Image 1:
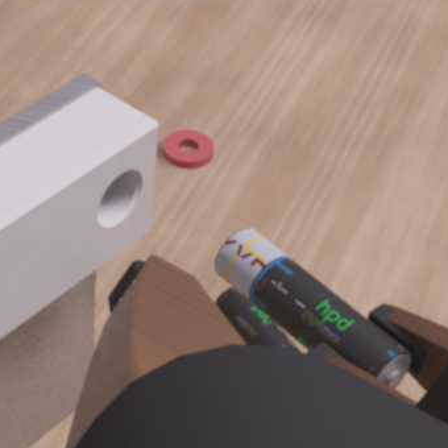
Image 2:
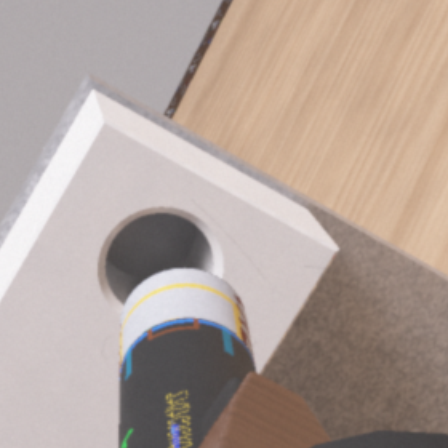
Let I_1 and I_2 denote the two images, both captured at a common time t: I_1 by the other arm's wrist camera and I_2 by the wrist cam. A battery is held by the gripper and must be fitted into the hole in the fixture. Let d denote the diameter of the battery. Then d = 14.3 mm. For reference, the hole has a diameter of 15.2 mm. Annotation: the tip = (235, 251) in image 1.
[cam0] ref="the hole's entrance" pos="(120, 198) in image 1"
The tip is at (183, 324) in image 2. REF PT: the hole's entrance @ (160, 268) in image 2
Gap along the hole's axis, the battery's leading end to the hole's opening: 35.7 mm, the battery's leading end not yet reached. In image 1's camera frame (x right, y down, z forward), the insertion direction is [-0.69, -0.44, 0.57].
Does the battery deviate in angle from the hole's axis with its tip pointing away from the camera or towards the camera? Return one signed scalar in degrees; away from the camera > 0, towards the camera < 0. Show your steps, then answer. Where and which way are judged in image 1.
If it were straight, the battery would be seen about 67° from end-on
It's seen about 61° from end-on
Its rear end leans 67 - 61 = 6° towards the camera, so its tip points away from the camera
Answer: 6

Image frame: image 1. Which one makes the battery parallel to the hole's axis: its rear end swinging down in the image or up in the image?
up
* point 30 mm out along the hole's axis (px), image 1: (207, 255)
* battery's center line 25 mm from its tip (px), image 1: (308, 310)
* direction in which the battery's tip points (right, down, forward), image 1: [-0.58, -0.50, 0.64]
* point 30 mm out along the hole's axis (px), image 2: (187, 342)
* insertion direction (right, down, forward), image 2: [-0.10, -0.24, 0.97]
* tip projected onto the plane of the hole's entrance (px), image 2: (152, 238)
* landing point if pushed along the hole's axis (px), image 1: (128, 184)

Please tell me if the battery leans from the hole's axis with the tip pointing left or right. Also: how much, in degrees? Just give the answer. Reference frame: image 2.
7 degrees right
